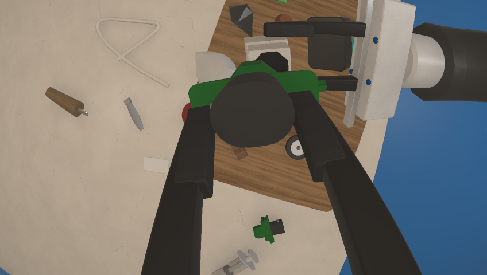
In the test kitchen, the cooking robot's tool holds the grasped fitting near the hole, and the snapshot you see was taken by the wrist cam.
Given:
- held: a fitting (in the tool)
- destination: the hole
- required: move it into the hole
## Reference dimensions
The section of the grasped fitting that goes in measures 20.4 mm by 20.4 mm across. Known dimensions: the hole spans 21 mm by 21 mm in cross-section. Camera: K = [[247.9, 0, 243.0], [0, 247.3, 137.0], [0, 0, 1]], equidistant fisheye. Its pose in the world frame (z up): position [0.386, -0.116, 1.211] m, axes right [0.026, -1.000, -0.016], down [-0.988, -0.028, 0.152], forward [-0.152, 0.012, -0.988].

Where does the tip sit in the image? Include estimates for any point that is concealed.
(254, 79)
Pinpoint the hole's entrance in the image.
(270, 69)
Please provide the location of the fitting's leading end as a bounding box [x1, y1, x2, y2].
[237, 63, 271, 96]
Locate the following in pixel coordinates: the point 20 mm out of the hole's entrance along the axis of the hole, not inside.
(275, 81)
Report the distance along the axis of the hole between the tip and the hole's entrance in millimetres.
26.7 mm
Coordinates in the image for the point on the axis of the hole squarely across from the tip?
(276, 86)
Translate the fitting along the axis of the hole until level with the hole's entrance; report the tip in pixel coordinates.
(252, 63)
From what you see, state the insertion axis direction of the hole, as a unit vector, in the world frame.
[0.43, 0.04, -0.90]
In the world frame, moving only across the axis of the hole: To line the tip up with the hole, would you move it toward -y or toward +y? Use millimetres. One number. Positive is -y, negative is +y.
11.0
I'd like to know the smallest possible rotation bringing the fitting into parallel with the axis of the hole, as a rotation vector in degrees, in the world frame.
[4, -8, 1]
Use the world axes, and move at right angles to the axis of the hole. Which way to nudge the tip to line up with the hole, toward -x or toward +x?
-x
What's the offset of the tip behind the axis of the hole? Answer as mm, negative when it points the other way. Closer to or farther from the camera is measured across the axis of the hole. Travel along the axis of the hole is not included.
-5.9
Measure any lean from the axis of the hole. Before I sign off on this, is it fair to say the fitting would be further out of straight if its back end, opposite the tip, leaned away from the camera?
No
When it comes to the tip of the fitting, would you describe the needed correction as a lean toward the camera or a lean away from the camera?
Toward
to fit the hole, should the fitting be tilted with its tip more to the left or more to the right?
left
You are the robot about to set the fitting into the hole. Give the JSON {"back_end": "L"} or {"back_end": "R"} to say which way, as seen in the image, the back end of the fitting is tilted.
{"back_end": "L"}
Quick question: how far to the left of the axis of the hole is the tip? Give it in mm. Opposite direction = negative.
9.7
